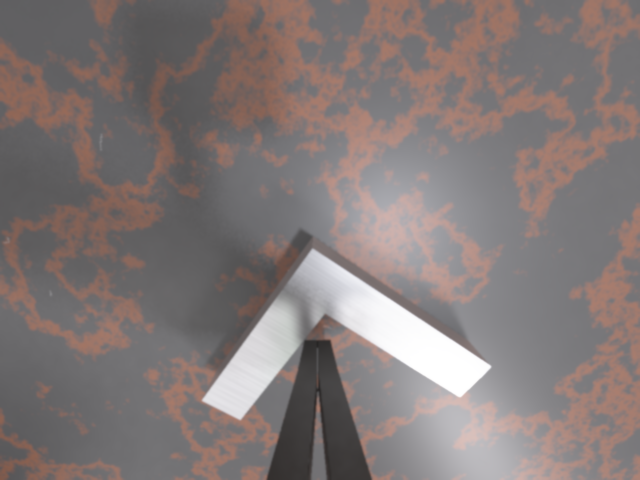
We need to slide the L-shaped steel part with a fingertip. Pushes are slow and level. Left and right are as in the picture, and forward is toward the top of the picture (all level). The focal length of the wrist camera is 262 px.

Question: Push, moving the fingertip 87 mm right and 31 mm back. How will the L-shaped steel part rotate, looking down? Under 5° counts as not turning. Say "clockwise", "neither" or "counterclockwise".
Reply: neither
